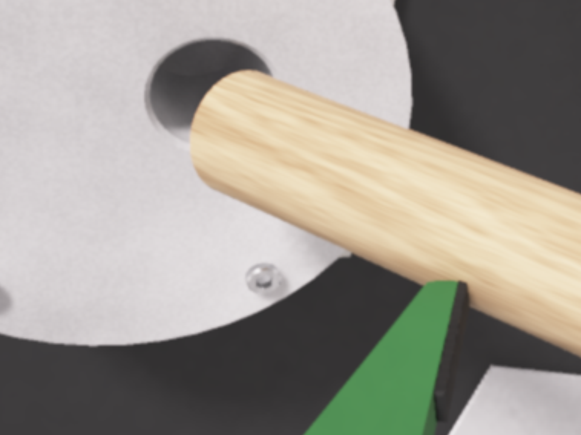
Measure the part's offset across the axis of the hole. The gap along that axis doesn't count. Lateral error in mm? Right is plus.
0.9 mm

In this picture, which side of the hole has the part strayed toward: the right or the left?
It has strayed toward the right.

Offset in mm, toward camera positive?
0.8 mm

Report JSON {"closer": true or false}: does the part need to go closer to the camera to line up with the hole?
{"closer": false}

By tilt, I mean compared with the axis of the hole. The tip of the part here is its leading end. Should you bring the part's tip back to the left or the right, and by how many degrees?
The right, 34°
